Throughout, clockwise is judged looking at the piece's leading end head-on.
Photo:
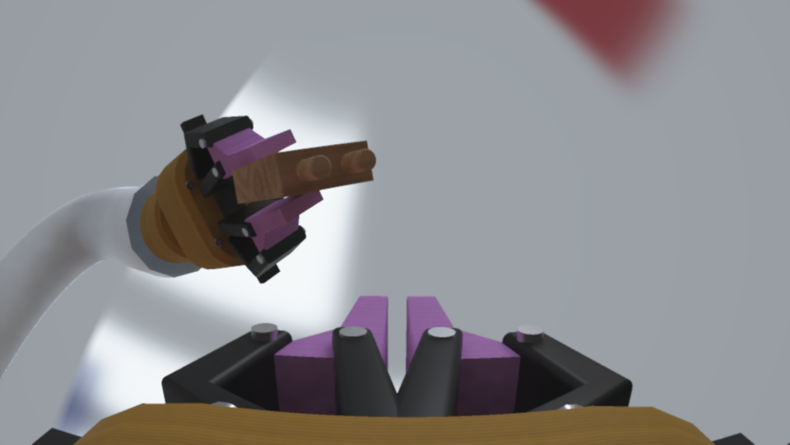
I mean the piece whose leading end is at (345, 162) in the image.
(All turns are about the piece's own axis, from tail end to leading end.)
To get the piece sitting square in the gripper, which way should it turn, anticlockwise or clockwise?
anticlockwise
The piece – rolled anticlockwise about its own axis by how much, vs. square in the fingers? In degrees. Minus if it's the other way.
-16.5
